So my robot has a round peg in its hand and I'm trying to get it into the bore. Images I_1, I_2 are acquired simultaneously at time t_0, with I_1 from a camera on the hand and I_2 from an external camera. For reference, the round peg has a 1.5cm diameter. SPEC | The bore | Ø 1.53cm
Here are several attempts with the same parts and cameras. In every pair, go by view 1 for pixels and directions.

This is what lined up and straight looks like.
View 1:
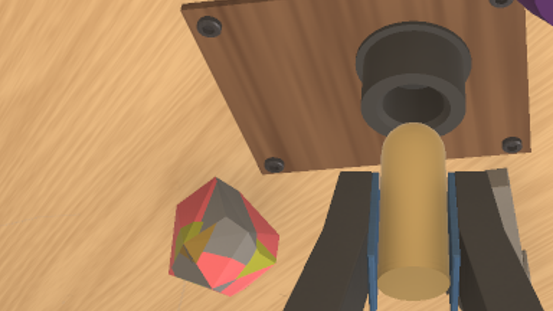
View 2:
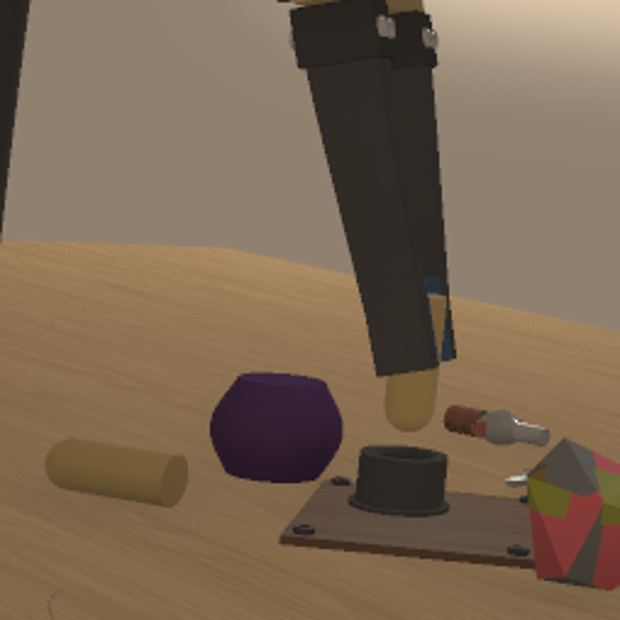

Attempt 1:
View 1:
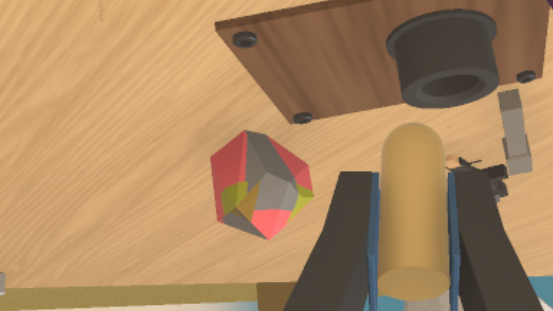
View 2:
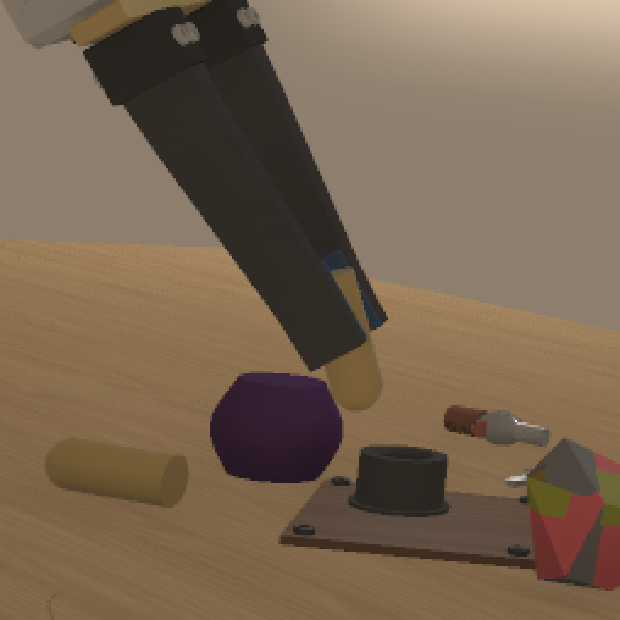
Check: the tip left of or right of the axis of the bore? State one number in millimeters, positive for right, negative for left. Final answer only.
-10.9

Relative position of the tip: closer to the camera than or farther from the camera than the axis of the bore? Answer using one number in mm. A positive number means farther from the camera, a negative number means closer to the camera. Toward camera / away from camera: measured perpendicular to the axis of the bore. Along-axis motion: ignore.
-12.0

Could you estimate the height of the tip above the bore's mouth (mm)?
13.4

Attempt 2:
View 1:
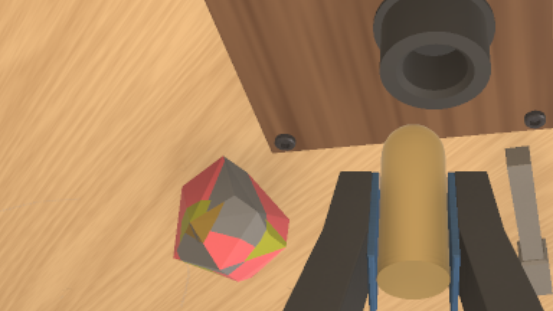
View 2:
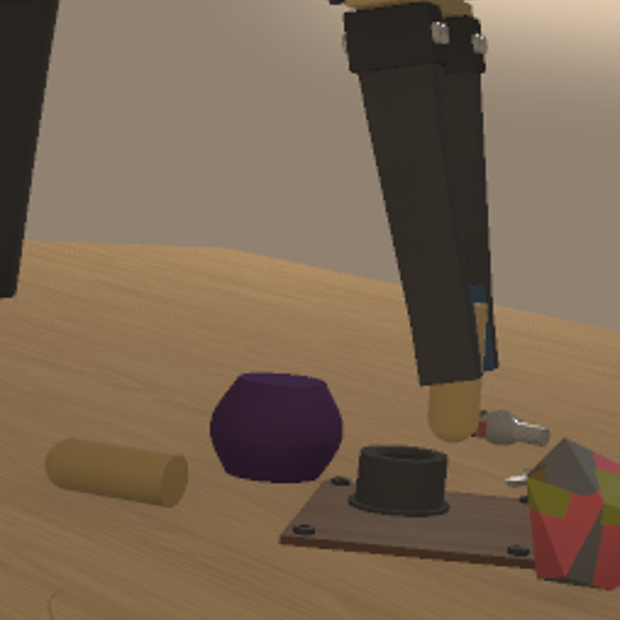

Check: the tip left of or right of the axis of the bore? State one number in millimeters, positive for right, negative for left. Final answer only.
-5.4

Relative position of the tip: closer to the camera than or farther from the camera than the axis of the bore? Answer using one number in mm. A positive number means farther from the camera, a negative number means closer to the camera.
14.6

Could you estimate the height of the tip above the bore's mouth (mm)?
5.9

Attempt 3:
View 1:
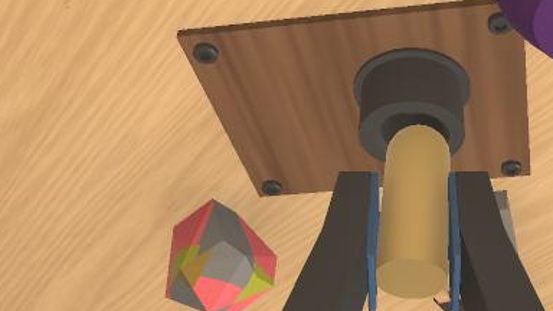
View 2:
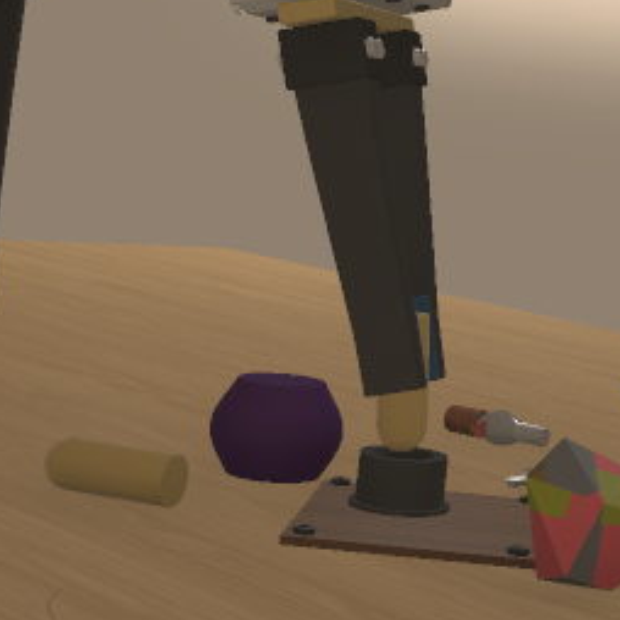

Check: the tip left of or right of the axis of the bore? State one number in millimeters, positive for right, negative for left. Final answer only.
1.9

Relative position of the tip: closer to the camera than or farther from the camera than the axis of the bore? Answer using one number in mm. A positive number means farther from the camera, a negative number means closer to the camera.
-1.3

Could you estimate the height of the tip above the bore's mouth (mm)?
0.3

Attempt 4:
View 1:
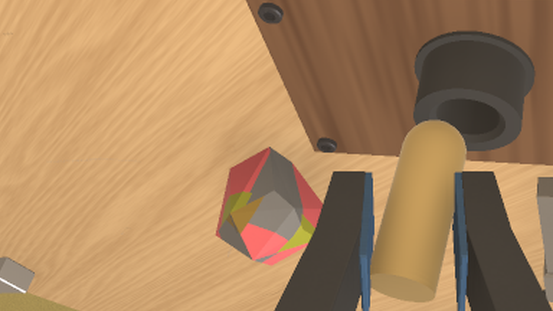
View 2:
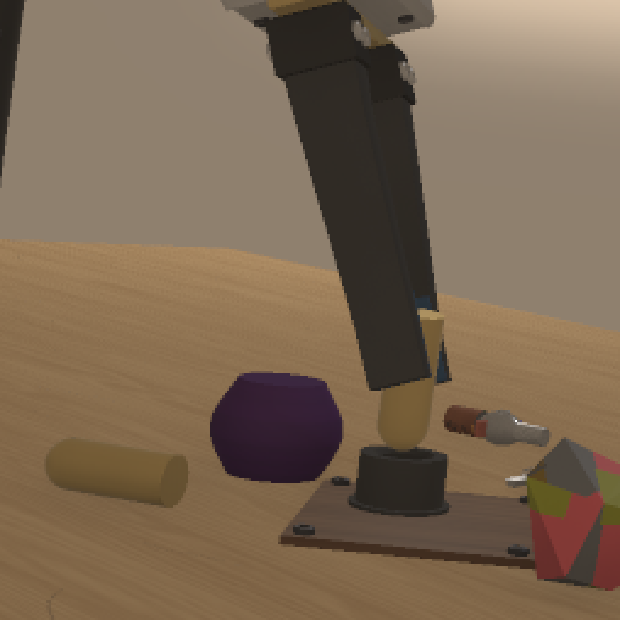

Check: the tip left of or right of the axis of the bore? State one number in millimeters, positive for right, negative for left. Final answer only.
-6.0

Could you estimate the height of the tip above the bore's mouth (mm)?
2.2
